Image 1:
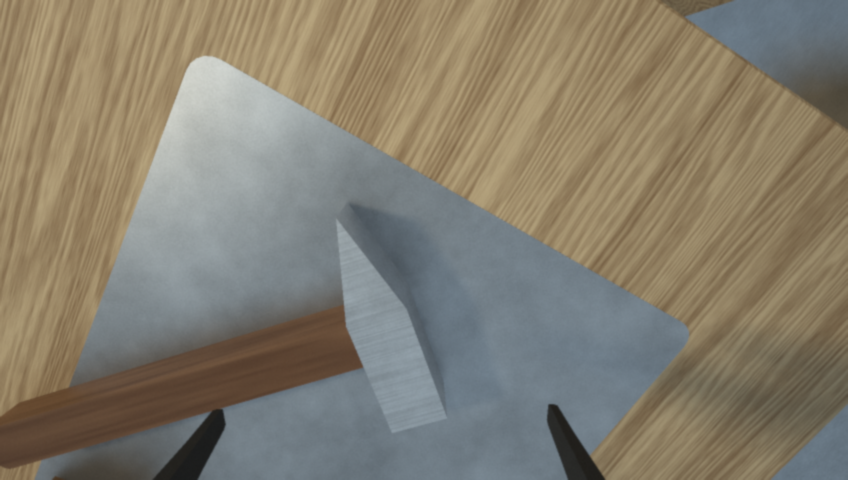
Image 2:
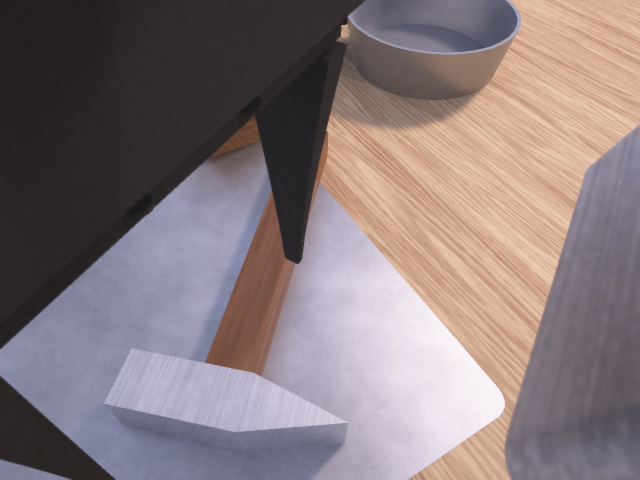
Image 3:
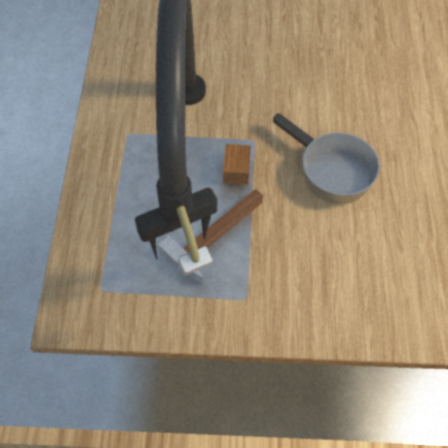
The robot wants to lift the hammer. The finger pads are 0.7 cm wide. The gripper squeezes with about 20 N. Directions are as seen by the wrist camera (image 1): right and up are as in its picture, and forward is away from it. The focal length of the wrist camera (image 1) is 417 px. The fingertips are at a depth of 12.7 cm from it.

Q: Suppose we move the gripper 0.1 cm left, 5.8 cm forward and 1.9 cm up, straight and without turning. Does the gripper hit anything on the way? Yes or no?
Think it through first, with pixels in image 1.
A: Path of the gripper's tip: [386, 414] to [396, 316]
Height above the table: 10.2 cm to 4.1 cm
Nothing is in the way.
Answer: No
